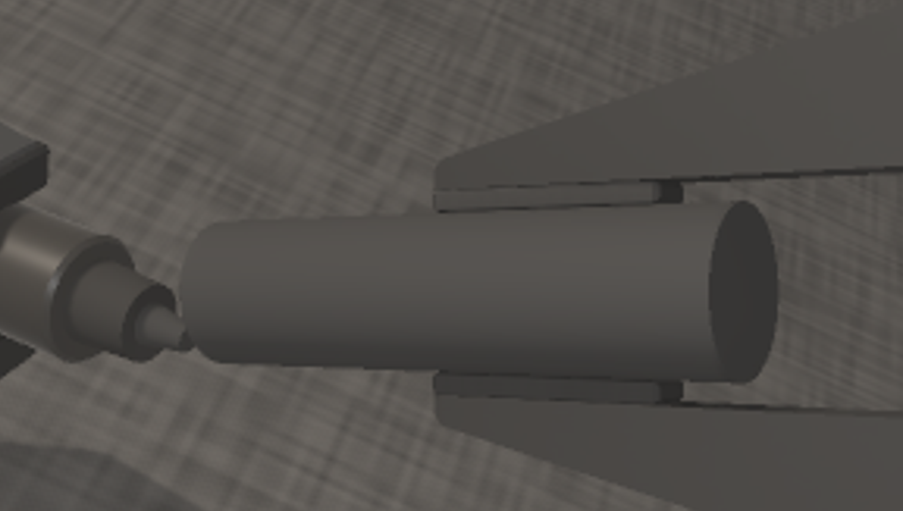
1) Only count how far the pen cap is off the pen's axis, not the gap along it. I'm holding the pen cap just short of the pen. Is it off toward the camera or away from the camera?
It's off toward the camera.
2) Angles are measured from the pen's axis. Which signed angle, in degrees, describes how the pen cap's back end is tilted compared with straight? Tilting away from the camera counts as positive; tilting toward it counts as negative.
-6°
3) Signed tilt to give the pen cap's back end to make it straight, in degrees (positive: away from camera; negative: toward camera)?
+6°
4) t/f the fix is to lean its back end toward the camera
false
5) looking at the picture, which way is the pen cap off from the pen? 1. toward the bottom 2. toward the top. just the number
2
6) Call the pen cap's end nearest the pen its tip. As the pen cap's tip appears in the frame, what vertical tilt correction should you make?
Tip tilted up
